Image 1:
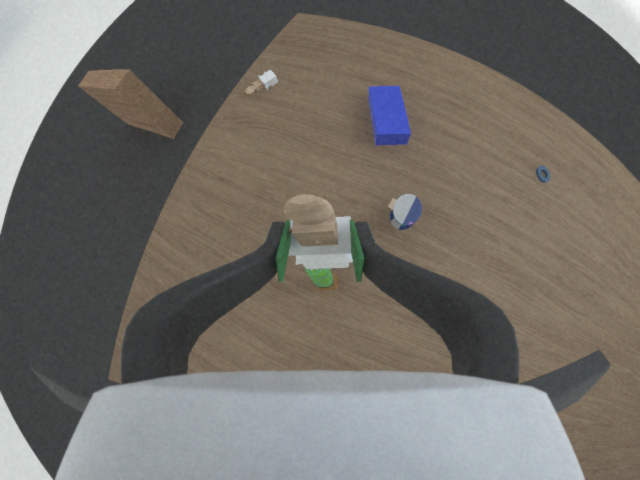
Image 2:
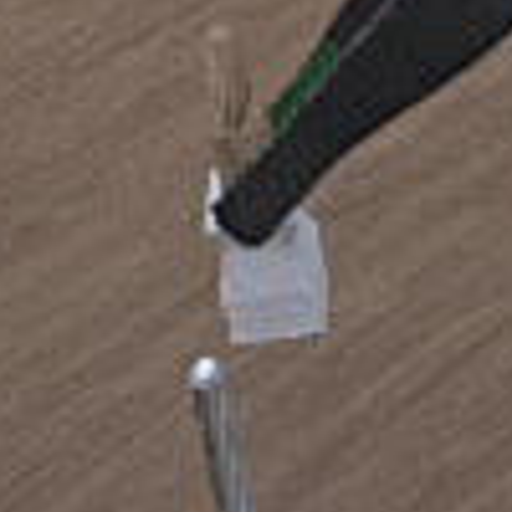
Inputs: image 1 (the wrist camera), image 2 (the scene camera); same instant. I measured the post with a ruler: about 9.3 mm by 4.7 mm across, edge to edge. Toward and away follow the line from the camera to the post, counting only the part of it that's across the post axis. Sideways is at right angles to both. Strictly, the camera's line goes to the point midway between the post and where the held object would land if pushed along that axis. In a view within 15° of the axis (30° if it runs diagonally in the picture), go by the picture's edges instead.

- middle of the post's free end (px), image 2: (204, 368)
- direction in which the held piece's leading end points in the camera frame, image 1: [0.17, 0.36, 0.92]
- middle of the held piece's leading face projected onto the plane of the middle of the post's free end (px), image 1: (327, 254)
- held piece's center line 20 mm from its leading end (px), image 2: (255, 196)
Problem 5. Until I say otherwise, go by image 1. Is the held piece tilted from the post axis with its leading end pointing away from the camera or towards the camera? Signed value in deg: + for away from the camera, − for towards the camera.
-1.4
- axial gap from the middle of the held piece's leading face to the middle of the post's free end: 2 mm
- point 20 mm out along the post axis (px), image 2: (180, 249)
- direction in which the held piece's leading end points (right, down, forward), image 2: [0.25, 0.94, 0.22]
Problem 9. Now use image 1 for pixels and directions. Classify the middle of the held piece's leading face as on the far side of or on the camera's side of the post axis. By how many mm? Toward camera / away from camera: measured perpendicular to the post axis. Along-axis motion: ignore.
16 mm to the camera's side
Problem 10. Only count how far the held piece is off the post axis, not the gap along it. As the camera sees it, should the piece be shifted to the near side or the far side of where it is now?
the far side
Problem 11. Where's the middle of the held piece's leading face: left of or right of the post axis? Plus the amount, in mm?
8 mm right
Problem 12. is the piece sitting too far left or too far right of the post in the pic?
too far right
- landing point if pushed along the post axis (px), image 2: (282, 323)
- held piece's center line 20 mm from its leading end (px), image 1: (319, 236)
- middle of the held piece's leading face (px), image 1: (327, 252)
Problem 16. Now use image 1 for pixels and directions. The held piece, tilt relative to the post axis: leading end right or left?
right
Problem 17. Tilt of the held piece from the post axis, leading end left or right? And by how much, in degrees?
2.2° right
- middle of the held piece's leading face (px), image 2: (280, 312)
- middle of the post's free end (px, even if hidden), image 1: (298, 231)
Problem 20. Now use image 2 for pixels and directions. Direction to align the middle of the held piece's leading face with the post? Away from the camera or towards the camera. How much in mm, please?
12 mm towards
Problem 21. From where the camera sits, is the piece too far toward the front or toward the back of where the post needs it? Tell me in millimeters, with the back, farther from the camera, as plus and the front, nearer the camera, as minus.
+12 mm
